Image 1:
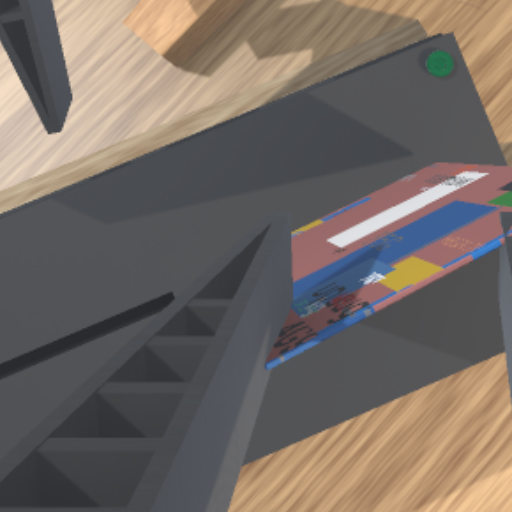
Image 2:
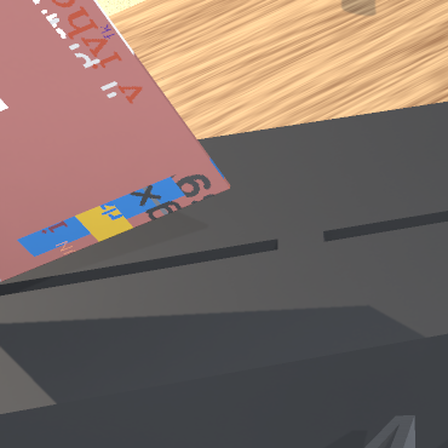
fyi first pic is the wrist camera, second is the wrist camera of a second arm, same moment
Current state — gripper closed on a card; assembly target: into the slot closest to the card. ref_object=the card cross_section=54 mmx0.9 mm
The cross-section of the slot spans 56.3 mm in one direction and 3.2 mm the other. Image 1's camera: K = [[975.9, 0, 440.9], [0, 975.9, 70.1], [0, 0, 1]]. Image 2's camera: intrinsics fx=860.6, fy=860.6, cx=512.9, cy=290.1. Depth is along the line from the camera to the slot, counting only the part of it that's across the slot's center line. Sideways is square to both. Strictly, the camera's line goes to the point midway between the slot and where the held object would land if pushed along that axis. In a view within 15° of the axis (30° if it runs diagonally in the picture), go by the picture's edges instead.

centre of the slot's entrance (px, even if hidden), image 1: (329, 232)
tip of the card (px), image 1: (326, 217)
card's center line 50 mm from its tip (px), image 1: (386, 239)
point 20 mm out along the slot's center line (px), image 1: (325, 250)
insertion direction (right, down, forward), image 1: [-0.07, -0.02, 1.00]
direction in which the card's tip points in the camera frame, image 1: [-0.31, 0.07, 0.95]
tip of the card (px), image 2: (91, 244)
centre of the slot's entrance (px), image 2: (126, 269)
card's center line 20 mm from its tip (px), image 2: (9, 158)
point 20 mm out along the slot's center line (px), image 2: (83, 184)
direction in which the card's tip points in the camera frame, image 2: [0.30, 0.65, 0.70]
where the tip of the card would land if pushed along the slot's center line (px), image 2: (114, 288)
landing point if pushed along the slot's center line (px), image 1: (328, 209)
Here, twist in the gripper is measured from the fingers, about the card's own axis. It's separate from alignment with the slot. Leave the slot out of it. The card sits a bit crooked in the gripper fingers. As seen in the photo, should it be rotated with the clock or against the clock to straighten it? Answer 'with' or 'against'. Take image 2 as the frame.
with
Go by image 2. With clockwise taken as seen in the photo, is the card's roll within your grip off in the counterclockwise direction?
Yes
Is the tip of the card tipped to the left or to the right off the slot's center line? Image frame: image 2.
right
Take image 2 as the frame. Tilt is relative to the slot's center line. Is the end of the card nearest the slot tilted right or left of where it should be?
right
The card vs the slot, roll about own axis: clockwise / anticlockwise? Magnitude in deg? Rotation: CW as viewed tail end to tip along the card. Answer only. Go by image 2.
anticlockwise, 1°
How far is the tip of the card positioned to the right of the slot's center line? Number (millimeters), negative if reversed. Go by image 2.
-3.4
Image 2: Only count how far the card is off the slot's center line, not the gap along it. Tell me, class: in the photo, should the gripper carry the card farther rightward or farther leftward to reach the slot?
It should carry it farther rightward.
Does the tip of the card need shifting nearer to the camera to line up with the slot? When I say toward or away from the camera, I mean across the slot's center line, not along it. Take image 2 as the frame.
no
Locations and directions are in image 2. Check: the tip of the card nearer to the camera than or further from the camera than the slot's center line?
nearer
